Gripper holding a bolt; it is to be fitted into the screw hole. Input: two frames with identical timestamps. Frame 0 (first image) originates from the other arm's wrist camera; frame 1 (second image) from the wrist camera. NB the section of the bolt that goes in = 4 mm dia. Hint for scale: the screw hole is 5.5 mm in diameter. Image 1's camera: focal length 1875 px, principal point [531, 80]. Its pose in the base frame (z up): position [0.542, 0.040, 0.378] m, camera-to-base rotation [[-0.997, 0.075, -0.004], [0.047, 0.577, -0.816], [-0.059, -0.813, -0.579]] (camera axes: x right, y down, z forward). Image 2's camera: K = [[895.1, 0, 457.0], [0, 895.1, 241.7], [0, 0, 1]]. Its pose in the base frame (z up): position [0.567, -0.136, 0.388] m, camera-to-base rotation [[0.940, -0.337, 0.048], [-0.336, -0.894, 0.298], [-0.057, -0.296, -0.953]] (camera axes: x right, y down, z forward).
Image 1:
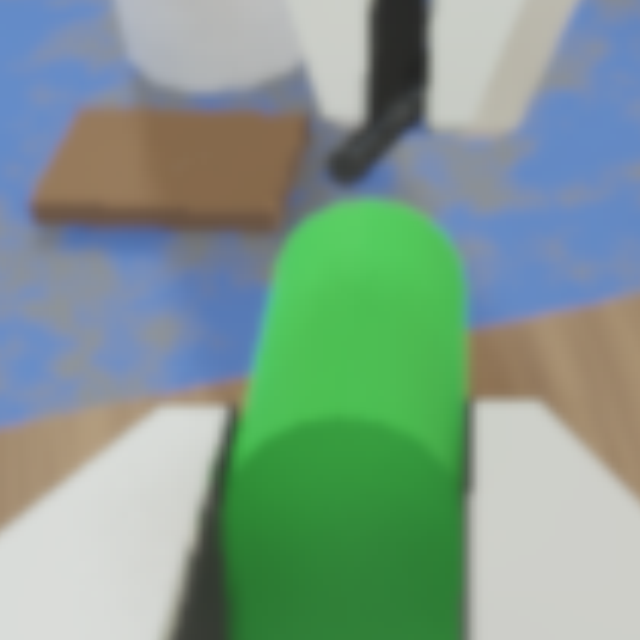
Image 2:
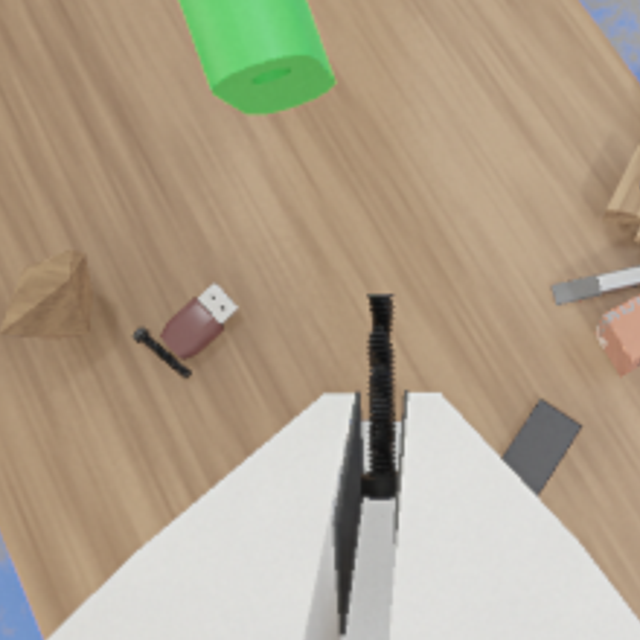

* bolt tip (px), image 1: [343, 169]
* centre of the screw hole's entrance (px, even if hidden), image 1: [360, 291]
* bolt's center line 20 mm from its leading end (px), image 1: [417, 98]
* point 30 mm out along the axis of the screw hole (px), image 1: [379, 151]
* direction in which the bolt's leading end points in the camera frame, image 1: [-0.30, 0.33, -0.89]
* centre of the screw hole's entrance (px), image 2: [271, 75]
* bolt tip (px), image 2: [380, 293]
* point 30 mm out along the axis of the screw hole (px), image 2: [346, 284]
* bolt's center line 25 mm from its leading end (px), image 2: [382, 476]
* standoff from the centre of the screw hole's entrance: 32.8 mm
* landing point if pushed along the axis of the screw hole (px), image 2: [301, 71]
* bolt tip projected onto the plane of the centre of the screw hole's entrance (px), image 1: [316, 326]
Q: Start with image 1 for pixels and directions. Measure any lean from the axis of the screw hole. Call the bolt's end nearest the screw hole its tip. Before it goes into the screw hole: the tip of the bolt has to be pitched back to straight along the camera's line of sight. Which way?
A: Toward the lens
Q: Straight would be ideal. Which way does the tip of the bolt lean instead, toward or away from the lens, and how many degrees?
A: Away from the lens, 4.5°
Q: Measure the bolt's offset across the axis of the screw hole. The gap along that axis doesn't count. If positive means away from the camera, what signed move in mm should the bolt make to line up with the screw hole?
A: -3.6 mm
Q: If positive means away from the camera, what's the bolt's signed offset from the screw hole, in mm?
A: +3.6 mm
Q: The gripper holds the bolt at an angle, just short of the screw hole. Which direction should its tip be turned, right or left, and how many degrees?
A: Right, 18.5 degrees
